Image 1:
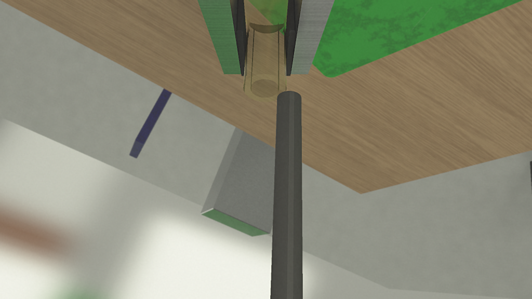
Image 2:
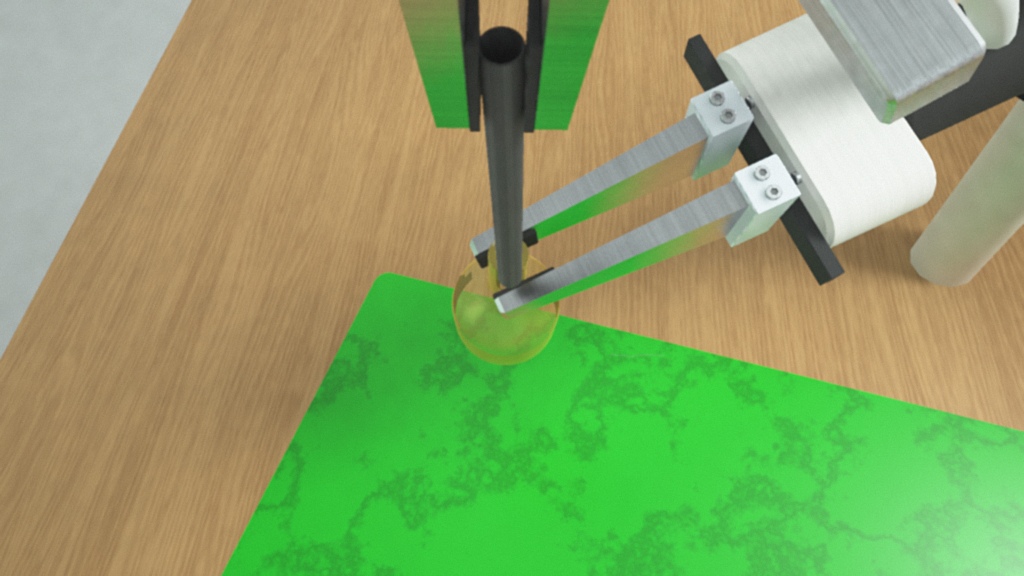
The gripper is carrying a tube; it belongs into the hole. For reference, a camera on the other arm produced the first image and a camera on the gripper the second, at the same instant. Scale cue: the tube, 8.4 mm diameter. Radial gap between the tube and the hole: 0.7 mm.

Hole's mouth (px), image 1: [264, 88]
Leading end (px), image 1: [289, 98]
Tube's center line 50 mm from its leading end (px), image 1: [287, 245]
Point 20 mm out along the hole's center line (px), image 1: [263, 139]
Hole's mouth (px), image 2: [508, 254]
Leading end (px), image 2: [510, 276]
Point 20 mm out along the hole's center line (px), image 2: [509, 233]
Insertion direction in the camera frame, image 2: [-0.02, 0.30, 0.95]
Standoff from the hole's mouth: 1.5 mm
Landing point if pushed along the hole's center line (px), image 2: [509, 277]
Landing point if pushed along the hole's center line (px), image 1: [289, 95]
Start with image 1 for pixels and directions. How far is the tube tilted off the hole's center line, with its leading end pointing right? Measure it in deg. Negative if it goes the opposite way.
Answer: 1
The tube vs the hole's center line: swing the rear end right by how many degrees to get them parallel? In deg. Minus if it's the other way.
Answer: 1
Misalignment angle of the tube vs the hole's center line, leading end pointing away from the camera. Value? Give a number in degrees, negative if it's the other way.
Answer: -1
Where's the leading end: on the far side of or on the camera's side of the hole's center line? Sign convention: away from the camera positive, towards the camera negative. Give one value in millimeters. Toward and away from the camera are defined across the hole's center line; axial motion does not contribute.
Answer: 3.4
